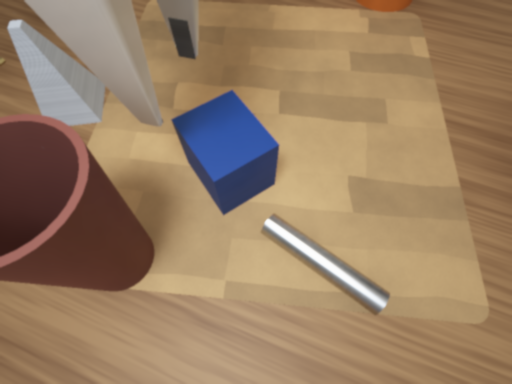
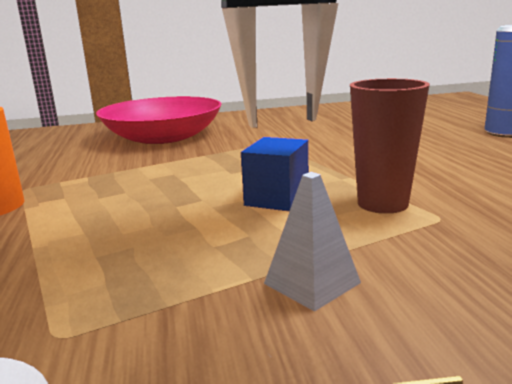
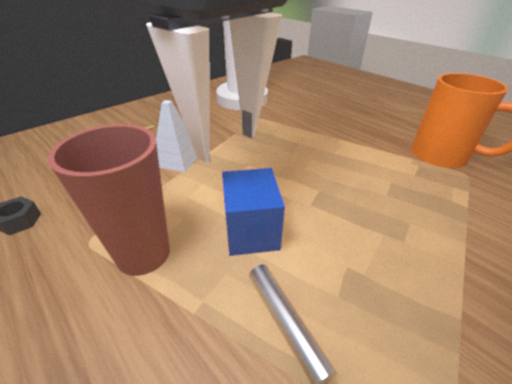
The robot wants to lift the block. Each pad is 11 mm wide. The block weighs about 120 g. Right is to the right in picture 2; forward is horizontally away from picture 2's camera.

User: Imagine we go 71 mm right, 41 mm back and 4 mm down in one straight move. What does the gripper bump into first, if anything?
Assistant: The cup
